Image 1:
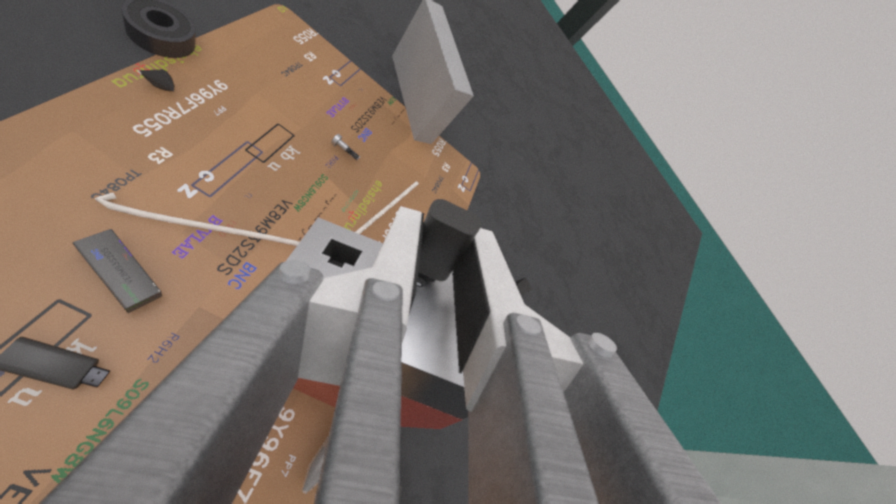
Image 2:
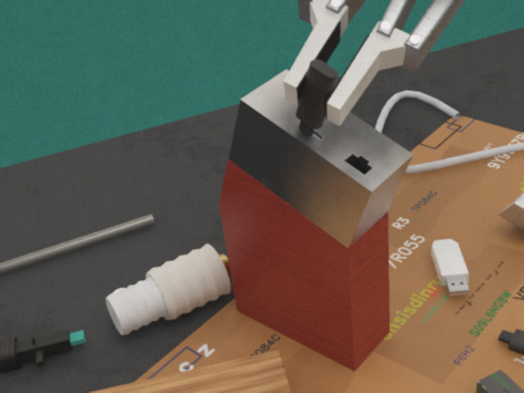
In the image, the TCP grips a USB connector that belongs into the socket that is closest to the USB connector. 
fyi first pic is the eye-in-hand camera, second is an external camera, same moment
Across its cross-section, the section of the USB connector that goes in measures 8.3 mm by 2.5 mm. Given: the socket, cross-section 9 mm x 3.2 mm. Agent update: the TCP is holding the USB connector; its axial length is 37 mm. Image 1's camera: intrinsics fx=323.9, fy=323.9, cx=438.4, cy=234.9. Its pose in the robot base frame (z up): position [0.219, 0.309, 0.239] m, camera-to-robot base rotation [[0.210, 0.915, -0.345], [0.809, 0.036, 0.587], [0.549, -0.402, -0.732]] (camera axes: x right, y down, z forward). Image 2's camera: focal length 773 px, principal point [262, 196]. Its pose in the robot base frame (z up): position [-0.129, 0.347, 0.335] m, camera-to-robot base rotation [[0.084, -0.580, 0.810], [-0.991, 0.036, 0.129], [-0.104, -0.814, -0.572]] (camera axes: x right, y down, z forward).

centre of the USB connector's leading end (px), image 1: [425, 275]
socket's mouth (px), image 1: [412, 280]
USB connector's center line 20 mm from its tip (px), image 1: [439, 248]
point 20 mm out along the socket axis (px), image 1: [423, 250]
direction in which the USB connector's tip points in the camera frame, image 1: [-0.25, 0.52, 0.82]
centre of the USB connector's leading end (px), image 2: [305, 131]
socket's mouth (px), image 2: [314, 133]
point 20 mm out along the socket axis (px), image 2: [324, 102]
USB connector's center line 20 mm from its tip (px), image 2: [315, 99]
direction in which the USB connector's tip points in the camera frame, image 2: [-0.19, 0.70, 0.69]
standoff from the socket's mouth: 0.8 mm
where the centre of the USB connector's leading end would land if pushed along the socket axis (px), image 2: [305, 132]
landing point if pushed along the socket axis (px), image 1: [424, 276]

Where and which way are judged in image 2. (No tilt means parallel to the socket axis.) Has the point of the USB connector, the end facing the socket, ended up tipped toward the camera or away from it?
Toward the camera

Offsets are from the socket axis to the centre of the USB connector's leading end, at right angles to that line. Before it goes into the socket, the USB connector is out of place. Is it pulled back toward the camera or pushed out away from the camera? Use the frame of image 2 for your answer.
Pulled back

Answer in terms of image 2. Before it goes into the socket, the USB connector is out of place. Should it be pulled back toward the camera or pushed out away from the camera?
Pushed out

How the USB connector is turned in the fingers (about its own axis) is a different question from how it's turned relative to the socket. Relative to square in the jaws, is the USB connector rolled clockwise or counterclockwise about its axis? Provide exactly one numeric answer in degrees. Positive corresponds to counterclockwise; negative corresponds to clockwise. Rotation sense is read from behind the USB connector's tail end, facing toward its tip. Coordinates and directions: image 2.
-13

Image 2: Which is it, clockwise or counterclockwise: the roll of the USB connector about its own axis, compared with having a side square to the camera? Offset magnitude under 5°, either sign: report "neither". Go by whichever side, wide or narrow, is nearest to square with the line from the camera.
clockwise

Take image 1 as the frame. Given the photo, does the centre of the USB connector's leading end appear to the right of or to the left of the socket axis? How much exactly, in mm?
right, 3.5 mm

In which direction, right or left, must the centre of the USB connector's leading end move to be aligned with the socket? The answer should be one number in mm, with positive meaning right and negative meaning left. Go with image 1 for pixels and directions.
-3.5
